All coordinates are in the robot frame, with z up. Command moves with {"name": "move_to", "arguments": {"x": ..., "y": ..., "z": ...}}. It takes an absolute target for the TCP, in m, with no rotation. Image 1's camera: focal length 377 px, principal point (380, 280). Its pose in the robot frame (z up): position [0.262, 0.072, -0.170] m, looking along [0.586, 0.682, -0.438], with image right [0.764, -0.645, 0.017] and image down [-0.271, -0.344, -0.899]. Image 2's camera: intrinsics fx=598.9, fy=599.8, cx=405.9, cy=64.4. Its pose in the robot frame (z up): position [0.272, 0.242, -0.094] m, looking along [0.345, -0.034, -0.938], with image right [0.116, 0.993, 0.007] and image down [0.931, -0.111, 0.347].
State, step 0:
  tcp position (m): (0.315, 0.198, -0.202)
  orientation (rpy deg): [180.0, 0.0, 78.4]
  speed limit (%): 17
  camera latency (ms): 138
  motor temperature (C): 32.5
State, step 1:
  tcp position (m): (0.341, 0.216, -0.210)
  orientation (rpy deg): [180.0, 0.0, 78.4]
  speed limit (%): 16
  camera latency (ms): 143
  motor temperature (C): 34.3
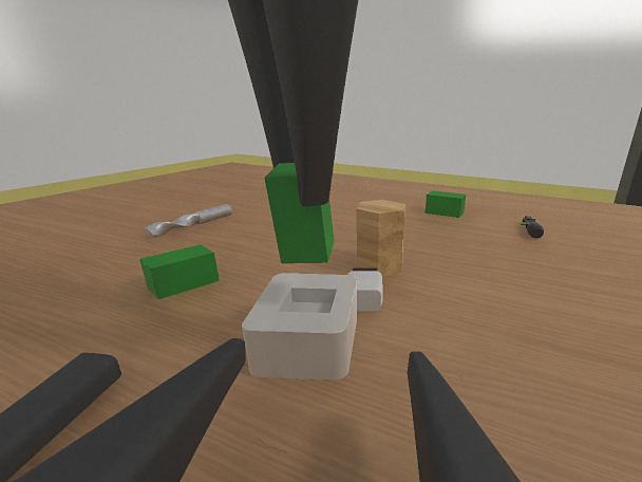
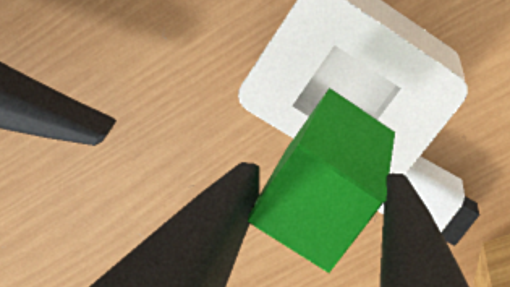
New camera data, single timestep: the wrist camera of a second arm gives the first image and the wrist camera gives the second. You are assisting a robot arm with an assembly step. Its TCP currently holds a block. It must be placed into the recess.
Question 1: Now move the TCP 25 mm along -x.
{"name": "move_to", "arguments": {"x": 0.316, "y": 0.216, "z": -0.210}}
